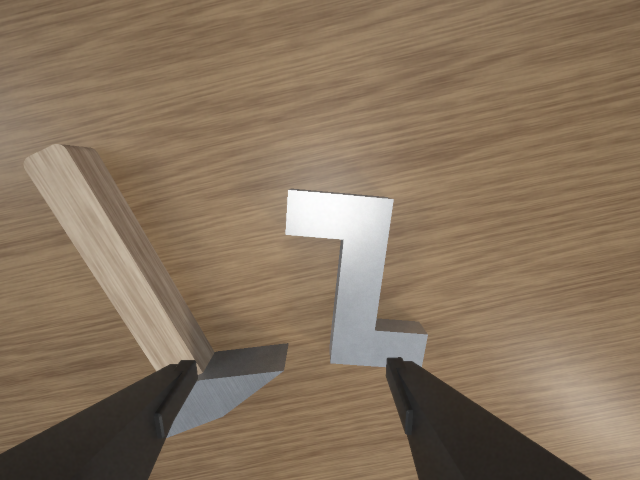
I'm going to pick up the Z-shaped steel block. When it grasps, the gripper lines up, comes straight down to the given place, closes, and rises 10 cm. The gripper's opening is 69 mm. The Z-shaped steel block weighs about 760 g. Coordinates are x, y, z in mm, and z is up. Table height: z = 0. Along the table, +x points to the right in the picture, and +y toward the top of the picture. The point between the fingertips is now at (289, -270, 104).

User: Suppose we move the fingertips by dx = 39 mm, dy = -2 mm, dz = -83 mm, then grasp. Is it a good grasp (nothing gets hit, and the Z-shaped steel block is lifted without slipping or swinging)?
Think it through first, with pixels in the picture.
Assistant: Open fingertips: (309, 287) and (415, 286)
Their height above the table: 21 mm
Way in: clear.
Between the pads: nothing. They close 3 mm short of it.
Answer: No
